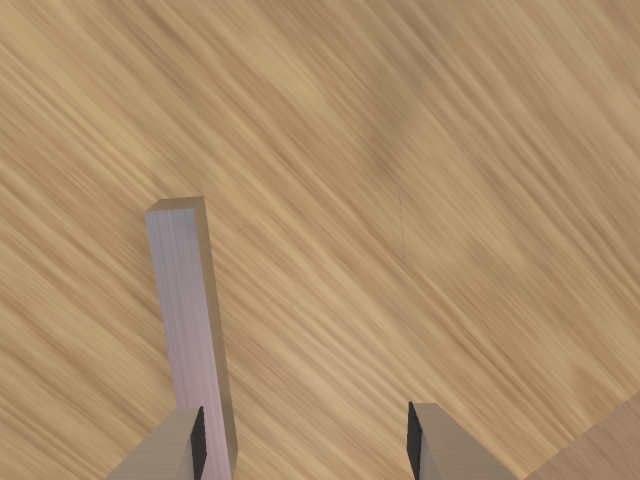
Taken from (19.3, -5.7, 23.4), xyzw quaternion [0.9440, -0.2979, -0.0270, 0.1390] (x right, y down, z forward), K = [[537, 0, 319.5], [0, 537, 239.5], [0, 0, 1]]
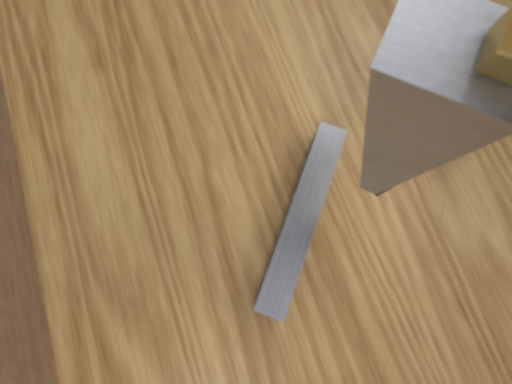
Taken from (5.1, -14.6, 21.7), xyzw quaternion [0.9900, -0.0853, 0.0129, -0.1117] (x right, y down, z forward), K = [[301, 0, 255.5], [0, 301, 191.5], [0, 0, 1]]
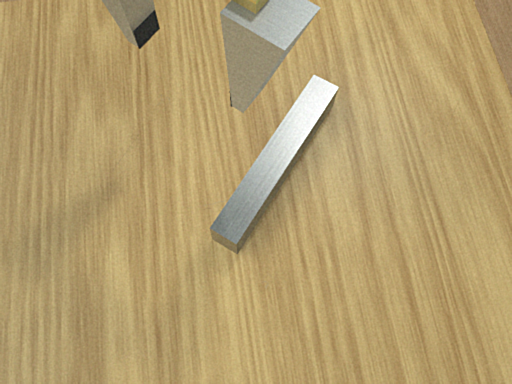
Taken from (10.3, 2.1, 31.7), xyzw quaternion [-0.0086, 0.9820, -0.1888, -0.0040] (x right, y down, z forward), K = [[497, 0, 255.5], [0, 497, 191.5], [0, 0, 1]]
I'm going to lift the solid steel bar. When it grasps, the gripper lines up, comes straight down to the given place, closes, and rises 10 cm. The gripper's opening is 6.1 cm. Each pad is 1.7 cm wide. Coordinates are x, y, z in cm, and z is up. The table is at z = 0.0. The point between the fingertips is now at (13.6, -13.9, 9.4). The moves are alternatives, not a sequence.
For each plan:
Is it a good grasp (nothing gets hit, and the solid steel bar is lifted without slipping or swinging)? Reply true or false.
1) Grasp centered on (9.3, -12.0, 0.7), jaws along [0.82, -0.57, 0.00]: true
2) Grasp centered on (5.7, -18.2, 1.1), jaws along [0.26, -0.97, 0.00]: false
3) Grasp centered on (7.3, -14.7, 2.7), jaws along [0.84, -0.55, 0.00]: false
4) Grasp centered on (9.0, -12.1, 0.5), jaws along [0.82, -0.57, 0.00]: true
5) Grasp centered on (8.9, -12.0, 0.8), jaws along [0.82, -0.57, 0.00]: true
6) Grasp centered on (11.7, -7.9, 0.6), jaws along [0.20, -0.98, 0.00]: false
